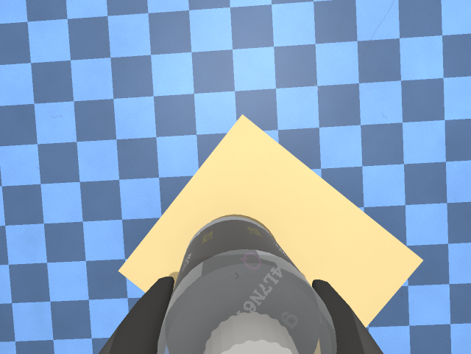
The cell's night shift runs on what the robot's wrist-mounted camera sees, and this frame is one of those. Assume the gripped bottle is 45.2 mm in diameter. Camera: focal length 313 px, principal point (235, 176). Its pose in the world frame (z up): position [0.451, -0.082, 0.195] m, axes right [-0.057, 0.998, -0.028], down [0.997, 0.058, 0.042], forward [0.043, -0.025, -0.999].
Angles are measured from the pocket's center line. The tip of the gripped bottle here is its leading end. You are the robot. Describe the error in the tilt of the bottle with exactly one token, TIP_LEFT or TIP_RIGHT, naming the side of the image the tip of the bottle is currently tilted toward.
TIP_LEFT
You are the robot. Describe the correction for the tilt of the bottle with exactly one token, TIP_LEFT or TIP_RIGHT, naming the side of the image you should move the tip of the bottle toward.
TIP_RIGHT
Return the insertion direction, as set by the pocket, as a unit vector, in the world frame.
[0.00, 0.00, -1.00]
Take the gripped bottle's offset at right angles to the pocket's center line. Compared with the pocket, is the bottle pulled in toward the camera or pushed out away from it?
Pulled in
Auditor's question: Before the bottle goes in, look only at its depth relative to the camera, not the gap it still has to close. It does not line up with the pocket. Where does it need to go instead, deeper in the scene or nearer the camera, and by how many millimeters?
Deeper in the scene, 2.3 mm
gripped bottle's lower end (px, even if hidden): (232, 263)
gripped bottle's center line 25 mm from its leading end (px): (236, 283)
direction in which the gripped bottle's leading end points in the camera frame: [-0.07, -0.04, 1.00]
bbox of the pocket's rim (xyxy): [191, 214, 279, 302]
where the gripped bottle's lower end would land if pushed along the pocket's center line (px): (233, 254)
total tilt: 5°
